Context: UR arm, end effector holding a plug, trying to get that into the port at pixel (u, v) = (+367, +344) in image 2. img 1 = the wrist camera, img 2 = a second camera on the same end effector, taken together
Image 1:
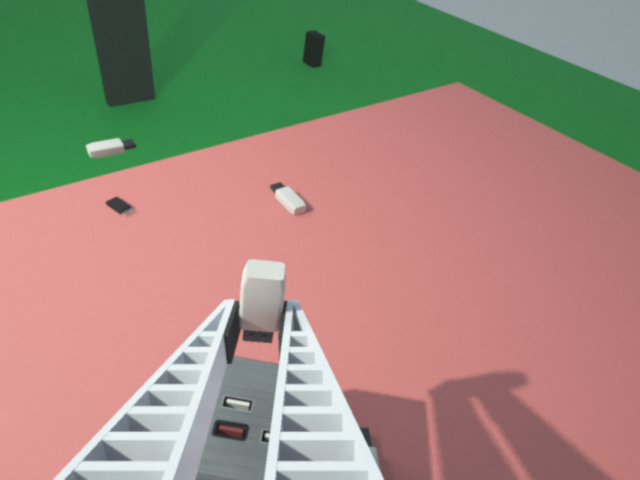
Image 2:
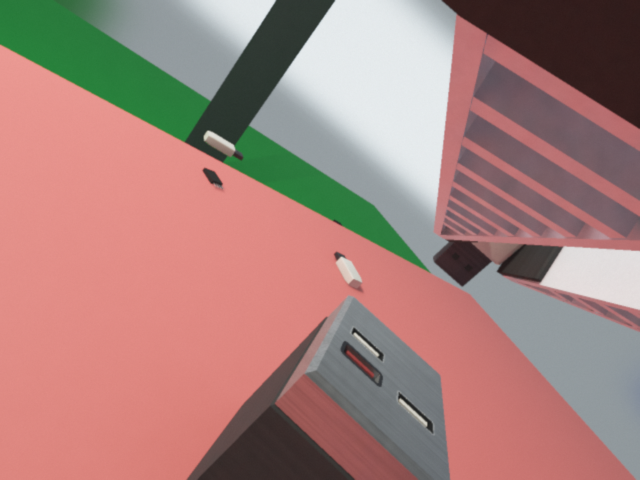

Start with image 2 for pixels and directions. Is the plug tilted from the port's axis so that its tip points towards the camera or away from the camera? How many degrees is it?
away, 3°
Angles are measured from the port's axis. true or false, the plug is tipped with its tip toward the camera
false
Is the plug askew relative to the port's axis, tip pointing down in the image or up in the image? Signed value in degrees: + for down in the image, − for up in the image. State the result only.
-2
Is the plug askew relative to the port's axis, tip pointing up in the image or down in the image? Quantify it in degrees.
up, 2°
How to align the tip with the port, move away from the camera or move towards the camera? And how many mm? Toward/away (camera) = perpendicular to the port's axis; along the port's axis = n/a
towards, 14.6 mm
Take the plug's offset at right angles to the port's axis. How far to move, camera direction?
14.6 mm toward the camera.
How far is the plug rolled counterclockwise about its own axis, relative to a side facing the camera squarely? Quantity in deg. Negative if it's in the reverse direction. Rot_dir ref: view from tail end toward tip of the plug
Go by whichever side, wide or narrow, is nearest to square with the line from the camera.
20
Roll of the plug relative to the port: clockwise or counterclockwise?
counterclockwise
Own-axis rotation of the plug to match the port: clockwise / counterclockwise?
clockwise
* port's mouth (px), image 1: (237, 403)
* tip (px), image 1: (257, 337)
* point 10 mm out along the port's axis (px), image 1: (238, 391)
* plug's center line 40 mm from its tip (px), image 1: (264, 275)
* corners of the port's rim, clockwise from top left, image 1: (224, 395), (253, 400), (250, 411), (221, 406)
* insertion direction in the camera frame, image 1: [-0.15, 0.73, 0.66]
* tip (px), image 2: (447, 272)
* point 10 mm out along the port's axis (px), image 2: (390, 322)
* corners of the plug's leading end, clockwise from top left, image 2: (432, 256), (460, 281), (462, 287), (433, 262)
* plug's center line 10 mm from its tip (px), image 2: (471, 249)
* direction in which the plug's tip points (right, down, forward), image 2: [-0.63, 0.69, 0.35]
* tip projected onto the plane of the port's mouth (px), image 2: (382, 333)
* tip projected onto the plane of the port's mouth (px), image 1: (254, 376)
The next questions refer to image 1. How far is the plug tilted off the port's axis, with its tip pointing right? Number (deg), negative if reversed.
-1
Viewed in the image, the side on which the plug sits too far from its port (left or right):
Right
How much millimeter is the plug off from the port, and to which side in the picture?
6.5 mm to the right
